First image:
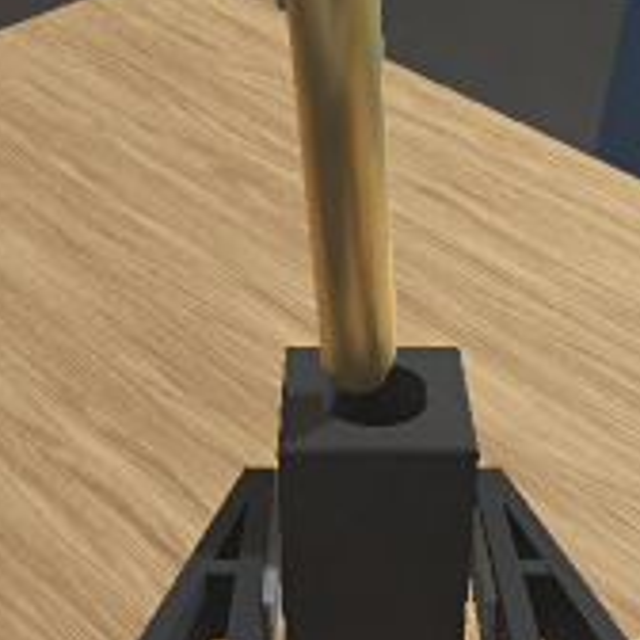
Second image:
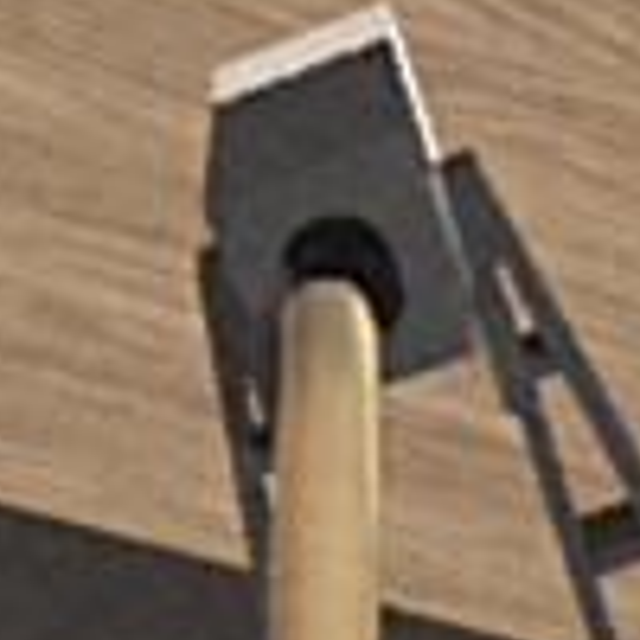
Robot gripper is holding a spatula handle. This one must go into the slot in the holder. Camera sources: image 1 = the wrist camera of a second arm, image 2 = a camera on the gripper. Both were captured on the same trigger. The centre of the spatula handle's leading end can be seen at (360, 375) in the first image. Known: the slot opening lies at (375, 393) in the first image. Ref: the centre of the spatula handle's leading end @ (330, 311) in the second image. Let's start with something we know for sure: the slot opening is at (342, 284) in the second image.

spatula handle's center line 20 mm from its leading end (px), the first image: (349, 222)
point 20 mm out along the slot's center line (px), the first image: (378, 235)
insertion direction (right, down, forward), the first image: [0.00, 0.83, 0.56]
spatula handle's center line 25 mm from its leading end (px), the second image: (327, 445)
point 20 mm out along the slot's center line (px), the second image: (346, 362)
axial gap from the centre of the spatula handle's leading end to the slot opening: 3.0 mm
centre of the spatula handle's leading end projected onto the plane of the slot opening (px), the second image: (330, 300)
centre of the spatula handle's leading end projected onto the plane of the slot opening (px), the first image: (360, 398)

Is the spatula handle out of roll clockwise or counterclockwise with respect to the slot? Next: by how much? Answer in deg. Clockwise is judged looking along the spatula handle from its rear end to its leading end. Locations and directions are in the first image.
clockwise, 3 deg

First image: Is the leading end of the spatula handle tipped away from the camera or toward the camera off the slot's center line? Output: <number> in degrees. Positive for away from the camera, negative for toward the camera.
7

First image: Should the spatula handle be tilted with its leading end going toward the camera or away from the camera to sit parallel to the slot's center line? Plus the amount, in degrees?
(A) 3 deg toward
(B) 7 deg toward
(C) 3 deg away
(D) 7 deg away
B

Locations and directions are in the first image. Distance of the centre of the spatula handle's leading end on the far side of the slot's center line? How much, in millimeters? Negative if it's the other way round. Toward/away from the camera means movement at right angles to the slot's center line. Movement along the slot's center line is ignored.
-1.2

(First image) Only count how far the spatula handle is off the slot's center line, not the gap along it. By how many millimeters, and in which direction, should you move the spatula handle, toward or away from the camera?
1.2 mm away from the camera
